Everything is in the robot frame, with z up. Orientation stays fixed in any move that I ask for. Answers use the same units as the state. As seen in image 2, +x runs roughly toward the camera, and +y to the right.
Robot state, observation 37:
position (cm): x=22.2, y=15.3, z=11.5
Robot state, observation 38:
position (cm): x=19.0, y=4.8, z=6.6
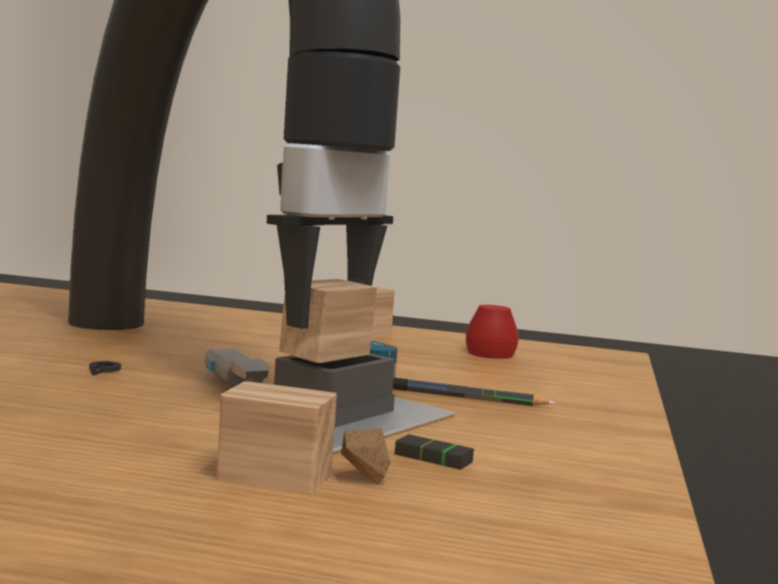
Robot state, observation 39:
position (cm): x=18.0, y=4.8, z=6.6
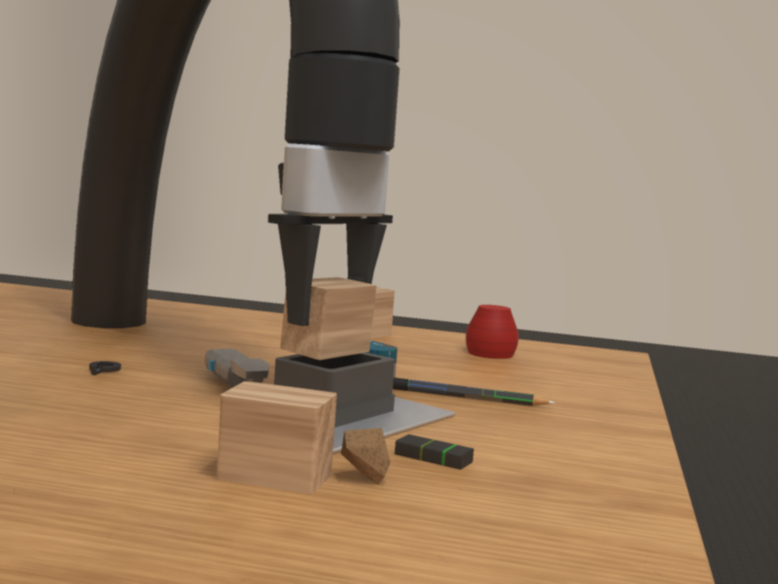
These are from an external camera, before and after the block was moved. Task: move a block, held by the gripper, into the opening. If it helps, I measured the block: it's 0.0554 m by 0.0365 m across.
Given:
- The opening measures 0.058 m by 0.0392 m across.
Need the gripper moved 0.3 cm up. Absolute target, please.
x=18.0, y=4.8, z=6.9
